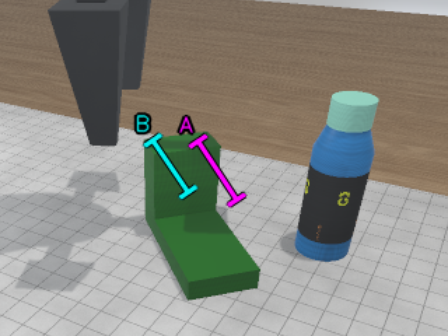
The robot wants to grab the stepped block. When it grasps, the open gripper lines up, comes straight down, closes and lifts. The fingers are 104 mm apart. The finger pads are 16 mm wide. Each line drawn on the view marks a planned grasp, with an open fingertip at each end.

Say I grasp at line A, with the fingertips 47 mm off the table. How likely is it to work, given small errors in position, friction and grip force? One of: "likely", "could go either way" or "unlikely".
likely
